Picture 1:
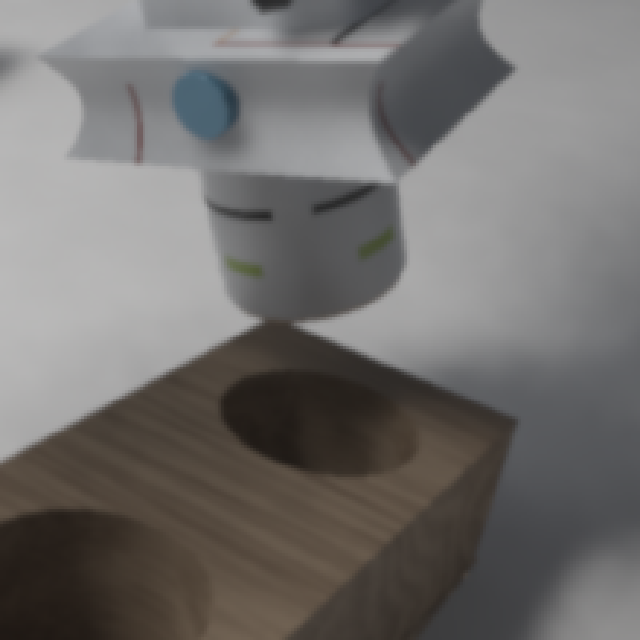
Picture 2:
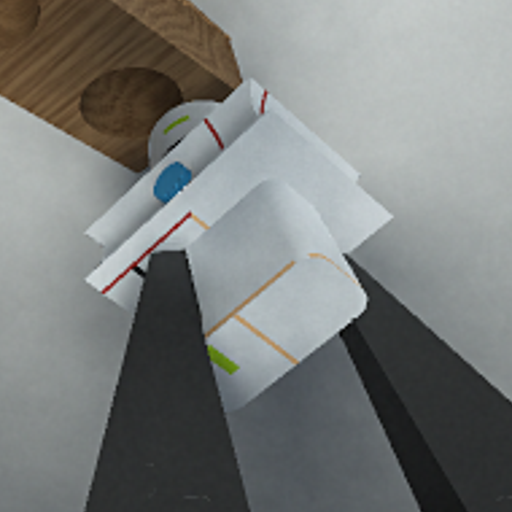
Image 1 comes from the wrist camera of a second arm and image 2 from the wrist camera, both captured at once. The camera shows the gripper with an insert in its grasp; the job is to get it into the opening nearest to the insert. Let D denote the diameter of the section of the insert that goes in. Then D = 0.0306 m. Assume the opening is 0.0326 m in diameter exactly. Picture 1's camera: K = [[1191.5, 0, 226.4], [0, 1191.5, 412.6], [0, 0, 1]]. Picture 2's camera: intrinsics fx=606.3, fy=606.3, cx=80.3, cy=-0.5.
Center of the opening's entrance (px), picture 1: [319, 419]
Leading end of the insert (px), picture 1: [316, 277]
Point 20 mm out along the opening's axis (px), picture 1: [344, 307]
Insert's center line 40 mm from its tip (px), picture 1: [272, 40]
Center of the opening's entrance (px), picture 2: [131, 104]
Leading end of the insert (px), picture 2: [199, 145]
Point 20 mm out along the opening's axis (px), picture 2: [137, 155]
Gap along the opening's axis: 16.5 mm
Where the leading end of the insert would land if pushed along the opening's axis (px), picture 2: [189, 103]
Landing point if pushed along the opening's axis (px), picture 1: [298, 363]

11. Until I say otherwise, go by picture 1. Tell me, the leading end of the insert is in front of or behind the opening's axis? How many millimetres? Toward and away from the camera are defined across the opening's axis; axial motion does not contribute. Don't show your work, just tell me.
Behind, 17.8 mm

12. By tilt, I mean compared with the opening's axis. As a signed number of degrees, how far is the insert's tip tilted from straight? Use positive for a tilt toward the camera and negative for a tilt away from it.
-7°

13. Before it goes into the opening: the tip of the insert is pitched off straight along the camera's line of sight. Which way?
Away from the lens

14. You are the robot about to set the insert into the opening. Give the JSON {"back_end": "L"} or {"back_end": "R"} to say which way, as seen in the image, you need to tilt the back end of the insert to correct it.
{"back_end": "R"}

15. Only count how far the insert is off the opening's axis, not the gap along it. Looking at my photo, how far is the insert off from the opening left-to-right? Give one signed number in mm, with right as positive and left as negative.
-5.4 mm
